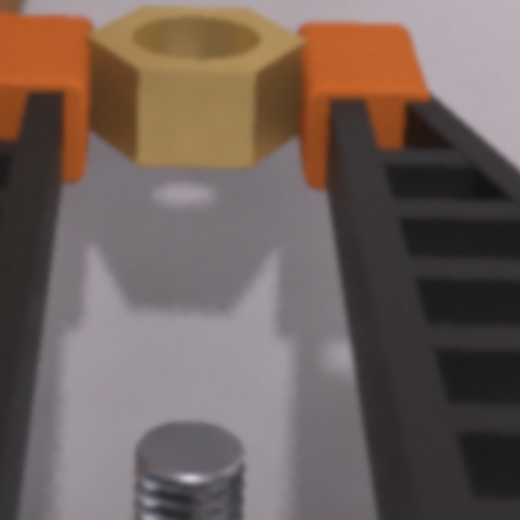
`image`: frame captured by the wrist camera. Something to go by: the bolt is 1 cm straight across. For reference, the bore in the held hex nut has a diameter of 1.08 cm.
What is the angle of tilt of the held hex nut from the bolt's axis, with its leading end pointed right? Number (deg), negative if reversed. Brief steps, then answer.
Leading end at (193, 132)
10 mm back along its center line: (197, 20)
If it were straight, that would be at (197, 20)
The difference has a component of 0.0 px right
At about 12.0 px/mm, that's 0.0 / 12.0 = 0.0 mm
Its rear end leans asin(0.0 / 10) = 0° that way
=> 0

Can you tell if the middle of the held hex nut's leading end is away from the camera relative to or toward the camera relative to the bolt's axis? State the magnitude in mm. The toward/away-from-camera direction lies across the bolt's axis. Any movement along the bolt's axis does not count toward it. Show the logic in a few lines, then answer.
Leading end at (193, 132), bolt at (190, 447)
Gap along the axis ≈ 28.8 mm
Pushed straight on, it lands at (184, 436)
Its miss has a component of 11.4 px away from the camera
Scale that way ≈ 6.0 px/mm
Offset = 11.4 / 6.0 = 1.9 mm
=> 1.9 mm away

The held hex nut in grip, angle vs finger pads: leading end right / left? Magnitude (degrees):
0°

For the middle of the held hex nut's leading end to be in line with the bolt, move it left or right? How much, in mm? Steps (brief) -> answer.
Leading end at (193, 132), bolt at (190, 447)
Gap along the axis ≈ 28.8 mm
Pushed straight on, it lands at (184, 436)
Its miss has a component of 5.8 px left
Scale that way ≈ 11.36 px/mm
Offset = 5.8 / 11.36 = 0.5 mm
=> 0.5 mm right
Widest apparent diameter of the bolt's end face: 109 px
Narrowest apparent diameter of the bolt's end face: 58 px
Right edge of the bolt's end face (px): (244, 449)
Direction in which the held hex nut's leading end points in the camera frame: [-0.03, 0.96, 0.27]
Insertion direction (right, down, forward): [-0.03, 0.96, 0.27]
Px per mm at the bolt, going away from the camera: 6.1
